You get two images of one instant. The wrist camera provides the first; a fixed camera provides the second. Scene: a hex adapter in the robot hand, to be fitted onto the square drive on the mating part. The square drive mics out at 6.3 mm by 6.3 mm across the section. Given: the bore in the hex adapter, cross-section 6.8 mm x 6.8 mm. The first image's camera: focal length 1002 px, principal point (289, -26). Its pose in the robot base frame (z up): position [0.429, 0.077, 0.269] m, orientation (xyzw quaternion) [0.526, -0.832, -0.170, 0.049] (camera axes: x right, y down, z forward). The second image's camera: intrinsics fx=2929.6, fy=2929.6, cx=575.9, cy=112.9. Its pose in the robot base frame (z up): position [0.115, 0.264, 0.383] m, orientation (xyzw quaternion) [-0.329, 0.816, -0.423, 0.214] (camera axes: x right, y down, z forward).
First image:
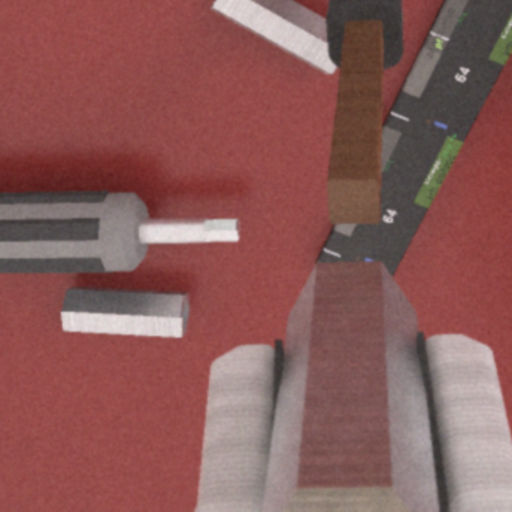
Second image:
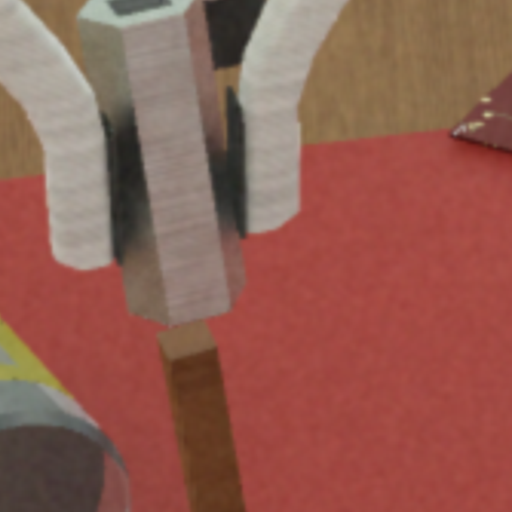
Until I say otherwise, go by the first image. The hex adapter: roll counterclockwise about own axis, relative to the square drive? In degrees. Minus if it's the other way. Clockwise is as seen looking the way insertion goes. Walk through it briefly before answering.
Across its leading end, its midline runs from (292, 314) to (412, 310)
Matched to the square drive, that would run from (292, 314) to (412, 310)
So it's rolled about 0°
Final answer: 0
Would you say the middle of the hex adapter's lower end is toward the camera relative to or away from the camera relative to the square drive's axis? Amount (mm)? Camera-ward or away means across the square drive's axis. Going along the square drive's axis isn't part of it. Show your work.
The first image: leading end at (352, 312), square drive at (353, 202)
The second image: leading end at (188, 299), square drive at (186, 339)
Let g be the gap along the axis, d the offset away from the first image's camera, and s the offset to the right in the first image
s ≈ 0.6 mm
In the first image it looks 12.5 mm out along the axis: 0.54 g + 0.84 d = 12.5
In the second image it looks 4.8 mm out along the axis: 0.8 g - 0.6 d + 0.03 s = 4.8
Solving: g = 11.6 mm, d = 7.4 mm
Final answer: 7.4 mm away
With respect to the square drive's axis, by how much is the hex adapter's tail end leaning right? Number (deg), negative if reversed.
+1
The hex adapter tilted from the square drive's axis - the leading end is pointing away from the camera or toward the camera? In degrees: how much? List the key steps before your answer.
If it were straight, the hex adapter would be seen about 38° from end-on
It's seen about 28° from end-on
Its tail end leans 38 - 28 = 10° toward the camera, so its leading end points away from the camera
Final answer: 10 degrees away
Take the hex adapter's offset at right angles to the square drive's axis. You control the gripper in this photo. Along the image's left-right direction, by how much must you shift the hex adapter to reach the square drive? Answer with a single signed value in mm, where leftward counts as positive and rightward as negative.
+0.6 mm
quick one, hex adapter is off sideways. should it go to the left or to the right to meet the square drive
to the left
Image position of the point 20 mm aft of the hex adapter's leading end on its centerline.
(350, 416)
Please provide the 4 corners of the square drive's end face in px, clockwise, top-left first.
(326, 180), (377, 179), (380, 223), (329, 224)
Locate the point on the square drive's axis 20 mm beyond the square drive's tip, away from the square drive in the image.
(346, 305)
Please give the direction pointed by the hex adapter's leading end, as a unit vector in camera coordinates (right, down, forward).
[0.07, -0.17, 0.98]
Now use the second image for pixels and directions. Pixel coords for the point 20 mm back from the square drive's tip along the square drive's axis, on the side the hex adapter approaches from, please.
(163, 209)
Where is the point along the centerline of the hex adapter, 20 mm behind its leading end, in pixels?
(163, 149)
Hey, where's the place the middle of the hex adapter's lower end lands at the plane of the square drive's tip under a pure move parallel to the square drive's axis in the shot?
(201, 373)
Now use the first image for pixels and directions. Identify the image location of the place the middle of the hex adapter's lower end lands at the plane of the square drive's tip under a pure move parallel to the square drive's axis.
(355, 253)
